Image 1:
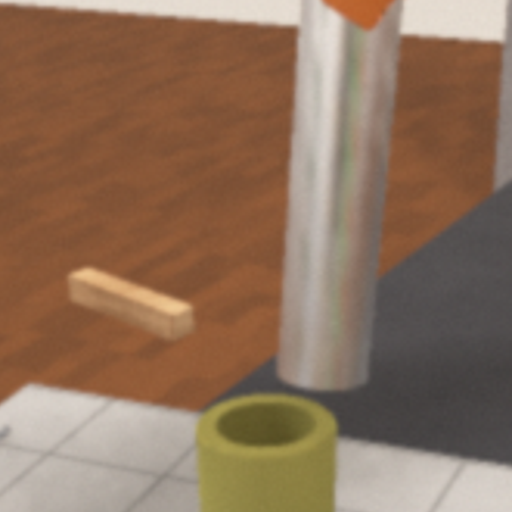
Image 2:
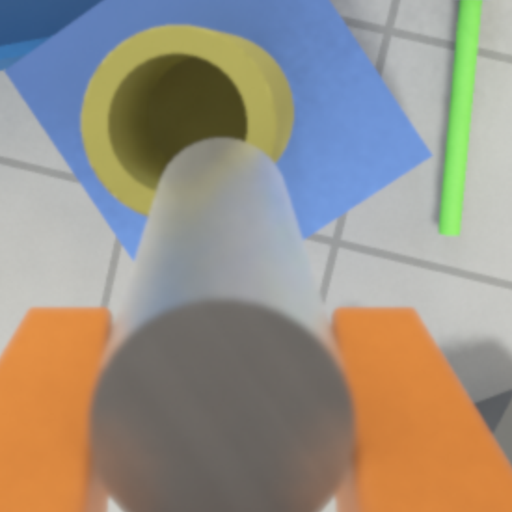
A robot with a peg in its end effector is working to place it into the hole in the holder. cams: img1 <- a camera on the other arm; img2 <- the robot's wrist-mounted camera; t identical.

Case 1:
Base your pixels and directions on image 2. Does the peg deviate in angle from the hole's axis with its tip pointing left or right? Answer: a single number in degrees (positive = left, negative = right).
7

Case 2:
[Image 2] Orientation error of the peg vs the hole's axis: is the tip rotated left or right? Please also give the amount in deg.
7° left

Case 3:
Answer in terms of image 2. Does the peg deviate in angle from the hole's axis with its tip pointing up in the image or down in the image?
Up

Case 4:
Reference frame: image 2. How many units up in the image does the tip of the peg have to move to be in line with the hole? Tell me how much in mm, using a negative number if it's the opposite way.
9.3

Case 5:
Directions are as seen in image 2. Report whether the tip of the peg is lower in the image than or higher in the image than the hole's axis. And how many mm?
9.3 mm lower

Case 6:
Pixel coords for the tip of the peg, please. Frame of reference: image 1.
[322, 375]

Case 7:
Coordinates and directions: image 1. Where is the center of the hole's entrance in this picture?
[265, 423]

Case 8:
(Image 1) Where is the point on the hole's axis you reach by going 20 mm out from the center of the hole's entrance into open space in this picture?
[262, 318]

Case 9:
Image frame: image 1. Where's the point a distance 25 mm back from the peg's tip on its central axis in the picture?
[333, 234]

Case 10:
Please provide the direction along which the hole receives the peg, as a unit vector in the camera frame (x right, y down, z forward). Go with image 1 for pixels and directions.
[0.03, 0.84, 0.55]

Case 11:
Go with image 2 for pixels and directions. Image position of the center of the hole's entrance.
[177, 124]

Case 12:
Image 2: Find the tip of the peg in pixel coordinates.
[221, 203]

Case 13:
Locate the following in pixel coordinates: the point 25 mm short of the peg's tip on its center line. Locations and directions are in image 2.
[221, 245]

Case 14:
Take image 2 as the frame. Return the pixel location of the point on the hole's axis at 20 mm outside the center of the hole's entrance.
[150, 133]

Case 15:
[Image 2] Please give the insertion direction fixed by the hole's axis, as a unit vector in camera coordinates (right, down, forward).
[0.11, -0.13, 0.99]

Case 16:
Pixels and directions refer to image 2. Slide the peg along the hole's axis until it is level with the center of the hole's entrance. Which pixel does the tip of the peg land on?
[228, 197]

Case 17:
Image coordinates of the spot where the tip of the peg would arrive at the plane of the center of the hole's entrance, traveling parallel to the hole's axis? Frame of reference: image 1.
[322, 410]

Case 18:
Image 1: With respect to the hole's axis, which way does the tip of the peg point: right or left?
Left

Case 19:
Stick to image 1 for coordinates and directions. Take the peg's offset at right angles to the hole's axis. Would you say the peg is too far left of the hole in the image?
No
